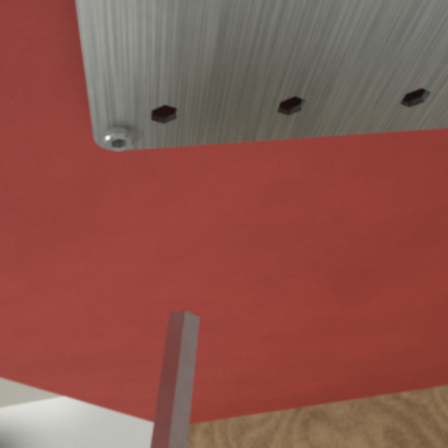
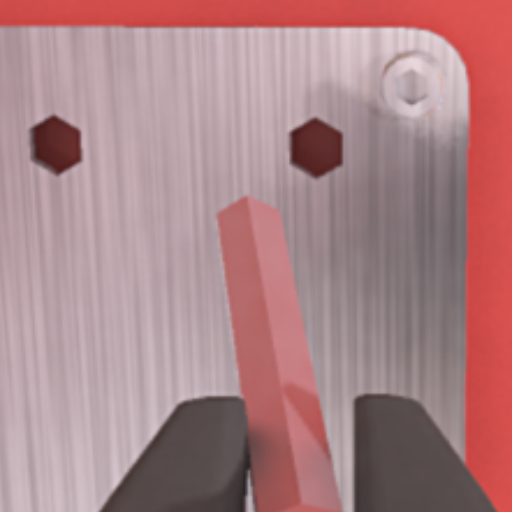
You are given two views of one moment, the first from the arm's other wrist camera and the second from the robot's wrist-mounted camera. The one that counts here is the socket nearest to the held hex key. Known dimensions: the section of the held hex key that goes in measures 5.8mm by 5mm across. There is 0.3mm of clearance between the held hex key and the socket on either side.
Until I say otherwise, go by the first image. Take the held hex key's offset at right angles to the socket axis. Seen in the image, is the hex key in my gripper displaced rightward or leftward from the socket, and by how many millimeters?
Leftward, 1 mm

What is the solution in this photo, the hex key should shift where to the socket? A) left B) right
B

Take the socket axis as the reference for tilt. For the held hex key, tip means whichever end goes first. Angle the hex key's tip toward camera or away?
toward

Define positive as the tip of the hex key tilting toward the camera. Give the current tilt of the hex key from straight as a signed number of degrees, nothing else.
-13.9

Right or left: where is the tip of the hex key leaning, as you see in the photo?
right

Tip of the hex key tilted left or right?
Right

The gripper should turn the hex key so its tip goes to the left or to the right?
So the tip goes to the left.

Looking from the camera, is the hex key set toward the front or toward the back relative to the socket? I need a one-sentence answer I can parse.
It is set toward the back.

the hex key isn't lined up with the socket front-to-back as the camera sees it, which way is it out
back, away from the camera

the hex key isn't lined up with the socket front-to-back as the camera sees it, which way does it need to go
forward, toward the camera
